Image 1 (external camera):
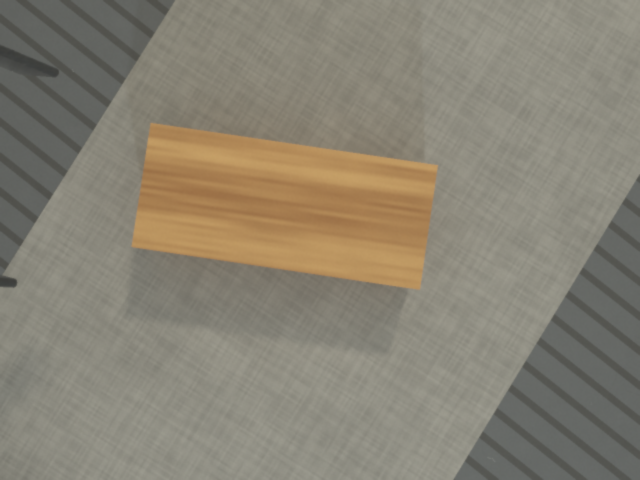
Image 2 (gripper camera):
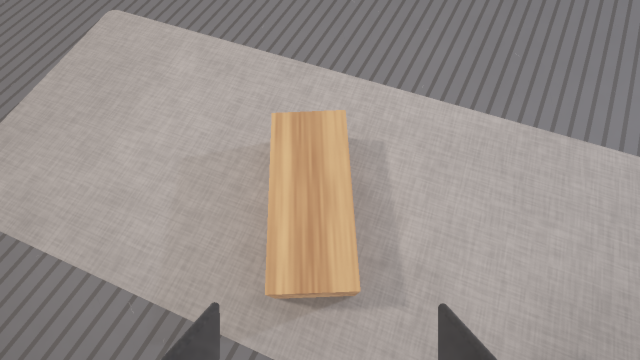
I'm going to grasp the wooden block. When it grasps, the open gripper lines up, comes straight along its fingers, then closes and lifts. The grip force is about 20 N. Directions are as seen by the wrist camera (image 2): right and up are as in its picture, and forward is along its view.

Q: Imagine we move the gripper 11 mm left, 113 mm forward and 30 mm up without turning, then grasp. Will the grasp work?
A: Yes

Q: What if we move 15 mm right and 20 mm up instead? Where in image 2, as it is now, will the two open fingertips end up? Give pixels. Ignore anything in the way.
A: (268, 269) and (485, 269)

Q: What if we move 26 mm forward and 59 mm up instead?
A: (241, 152) and (411, 151)
